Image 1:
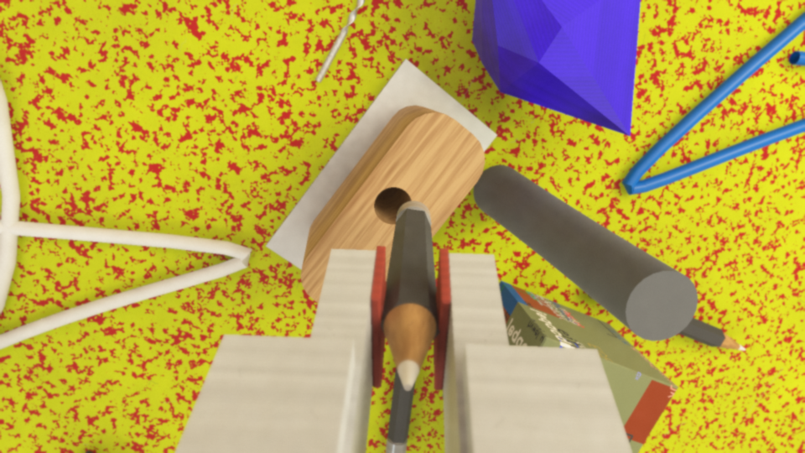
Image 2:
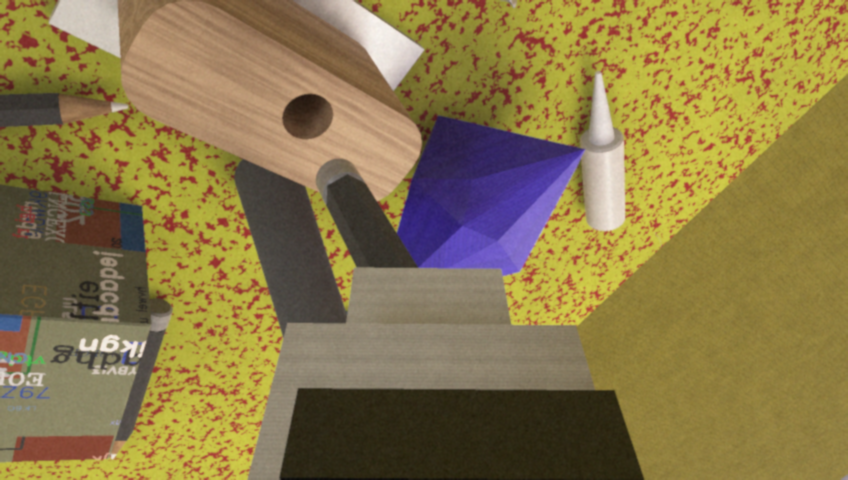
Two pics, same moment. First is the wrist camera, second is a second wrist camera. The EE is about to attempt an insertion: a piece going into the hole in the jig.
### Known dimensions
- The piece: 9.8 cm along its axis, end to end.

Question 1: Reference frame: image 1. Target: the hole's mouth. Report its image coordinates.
(393,205)
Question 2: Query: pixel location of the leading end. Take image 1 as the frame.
(413,216)
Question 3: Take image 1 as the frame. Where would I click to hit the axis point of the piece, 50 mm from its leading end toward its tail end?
(411,270)
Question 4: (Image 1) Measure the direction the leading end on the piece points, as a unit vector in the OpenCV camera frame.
[0.03, -0.27, 0.96]
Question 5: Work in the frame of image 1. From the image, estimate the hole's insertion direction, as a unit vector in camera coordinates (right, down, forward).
[-0.11, -0.27, 0.96]
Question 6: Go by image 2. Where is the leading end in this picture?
(336,176)
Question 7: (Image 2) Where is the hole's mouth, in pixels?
(308,117)
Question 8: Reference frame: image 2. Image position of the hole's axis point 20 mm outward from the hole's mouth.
(325,157)
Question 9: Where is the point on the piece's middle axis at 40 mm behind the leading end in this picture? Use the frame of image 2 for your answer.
(384,262)
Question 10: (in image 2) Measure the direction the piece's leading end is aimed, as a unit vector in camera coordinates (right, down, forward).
[-0.34, -0.51, 0.79]
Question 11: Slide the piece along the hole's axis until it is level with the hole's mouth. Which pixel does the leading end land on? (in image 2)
(315,130)
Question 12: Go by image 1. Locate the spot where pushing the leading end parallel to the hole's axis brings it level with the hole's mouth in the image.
(405,200)
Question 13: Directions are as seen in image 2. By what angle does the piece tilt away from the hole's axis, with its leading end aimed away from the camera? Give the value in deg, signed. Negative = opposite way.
+8
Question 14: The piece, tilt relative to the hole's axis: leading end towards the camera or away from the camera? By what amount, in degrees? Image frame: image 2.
away, 8°
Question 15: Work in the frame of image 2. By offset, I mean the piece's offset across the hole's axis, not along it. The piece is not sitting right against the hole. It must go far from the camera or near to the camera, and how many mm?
Near to the camera, by 4.7 mm.
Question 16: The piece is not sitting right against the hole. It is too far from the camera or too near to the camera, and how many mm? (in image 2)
Too far from the camera, by 4.7 mm.
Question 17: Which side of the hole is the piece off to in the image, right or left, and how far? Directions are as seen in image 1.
Right, 4.4 mm
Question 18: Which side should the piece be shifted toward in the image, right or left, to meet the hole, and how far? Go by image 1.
Left, 4.4 mm
